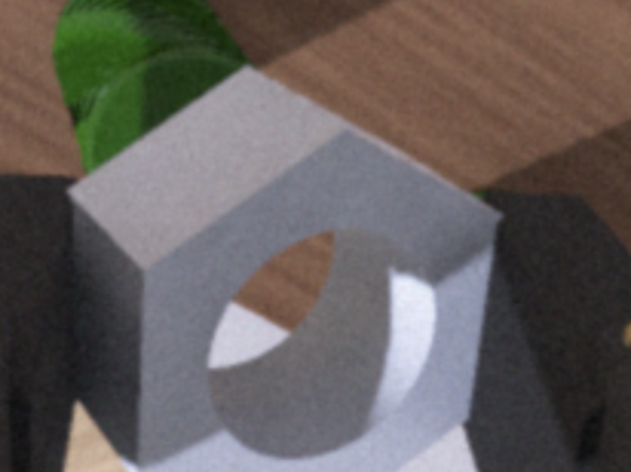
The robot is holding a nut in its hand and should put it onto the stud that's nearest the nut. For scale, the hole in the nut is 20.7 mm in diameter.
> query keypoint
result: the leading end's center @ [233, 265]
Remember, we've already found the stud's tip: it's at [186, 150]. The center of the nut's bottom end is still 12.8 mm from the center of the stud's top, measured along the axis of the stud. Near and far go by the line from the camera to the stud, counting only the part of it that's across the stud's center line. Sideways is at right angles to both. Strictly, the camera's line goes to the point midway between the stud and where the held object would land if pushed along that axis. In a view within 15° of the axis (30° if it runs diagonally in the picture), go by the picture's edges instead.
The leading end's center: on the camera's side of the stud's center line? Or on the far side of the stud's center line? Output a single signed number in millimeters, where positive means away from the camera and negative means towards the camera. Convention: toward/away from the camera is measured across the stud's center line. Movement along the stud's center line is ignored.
7
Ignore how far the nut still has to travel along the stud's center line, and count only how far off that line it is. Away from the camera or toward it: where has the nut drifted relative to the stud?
Away from it
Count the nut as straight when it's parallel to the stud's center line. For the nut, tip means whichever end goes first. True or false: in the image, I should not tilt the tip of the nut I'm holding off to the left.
True
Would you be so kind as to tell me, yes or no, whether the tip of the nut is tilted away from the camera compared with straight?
No
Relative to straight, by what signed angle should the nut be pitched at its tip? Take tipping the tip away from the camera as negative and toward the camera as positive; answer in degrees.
-7°
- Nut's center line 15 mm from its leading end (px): [312, 337]
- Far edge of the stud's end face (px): [223, 227]
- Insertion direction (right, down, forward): [-0.17, -0.45, 0.87]
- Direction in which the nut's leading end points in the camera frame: [-0.41, -0.43, 0.80]
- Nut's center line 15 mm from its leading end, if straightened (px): [269, 341]
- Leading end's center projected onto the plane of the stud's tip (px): [207, 211]
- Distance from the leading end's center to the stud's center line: 7 mm
